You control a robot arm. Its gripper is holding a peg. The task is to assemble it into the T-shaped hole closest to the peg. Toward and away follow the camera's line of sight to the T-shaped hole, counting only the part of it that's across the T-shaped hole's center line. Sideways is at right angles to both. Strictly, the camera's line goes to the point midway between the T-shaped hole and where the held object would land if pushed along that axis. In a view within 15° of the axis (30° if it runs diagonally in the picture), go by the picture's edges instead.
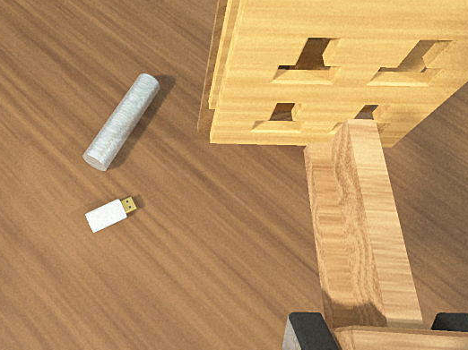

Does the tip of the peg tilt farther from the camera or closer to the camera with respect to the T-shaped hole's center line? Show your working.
If it were straight, the peg would be seen about 63° from end-on
It's seen about 61° from end-on
Its back end leans 63 - 61 = 2° closer to the camera, so its tip points farther from the camera
Answer: farther
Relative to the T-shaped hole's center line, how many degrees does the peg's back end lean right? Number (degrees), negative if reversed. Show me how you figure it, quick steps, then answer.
Tip at (346, 136)
50 mm back along its center line: (382, 327)
If it were straight, that would be at (388, 327)
The difference has a component of 5.9 px left
At about 5.04 px/mm, that's 5.9 / 5.04 = 1.2 mm
Its back end leans asin(1.2 / 50) = 1° that way, so its tip points right
Answer: -1
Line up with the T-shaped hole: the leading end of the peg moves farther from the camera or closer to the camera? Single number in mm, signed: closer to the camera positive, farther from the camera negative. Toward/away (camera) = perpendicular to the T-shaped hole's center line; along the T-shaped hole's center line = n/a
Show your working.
Tip at (346, 136), T-shaped hole at (312, 62)
Gap along the axis ≈ 30.7 mm
Pushed straight in, it lands at (327, 53)
Its miss has a component of 4.5 px closer to the camera
Scale that way ≈ 1.94 px/mm
Offset = 4.5 / 1.94 = 2.3 mm
Answer: -2.3
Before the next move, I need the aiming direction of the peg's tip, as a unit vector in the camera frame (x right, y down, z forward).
[0.06, -0.89, 0.45]
